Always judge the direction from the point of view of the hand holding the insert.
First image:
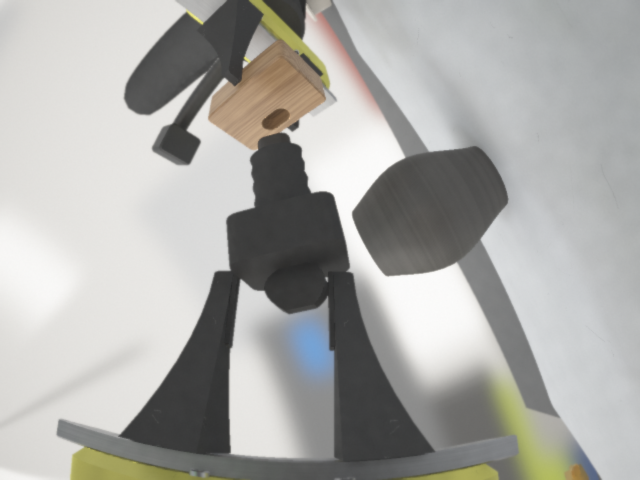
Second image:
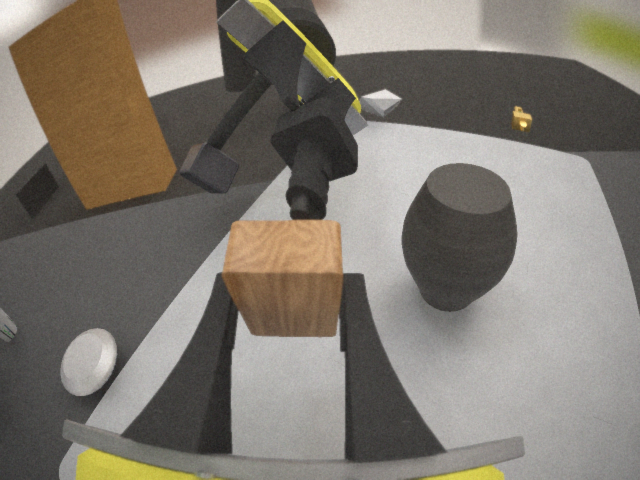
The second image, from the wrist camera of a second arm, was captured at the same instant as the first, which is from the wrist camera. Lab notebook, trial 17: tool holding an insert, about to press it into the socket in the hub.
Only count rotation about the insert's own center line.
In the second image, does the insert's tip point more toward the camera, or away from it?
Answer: Toward

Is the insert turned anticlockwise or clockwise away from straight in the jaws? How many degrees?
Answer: Anticlockwise, 9°

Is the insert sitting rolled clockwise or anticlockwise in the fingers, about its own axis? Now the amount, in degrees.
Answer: Anticlockwise, 9°
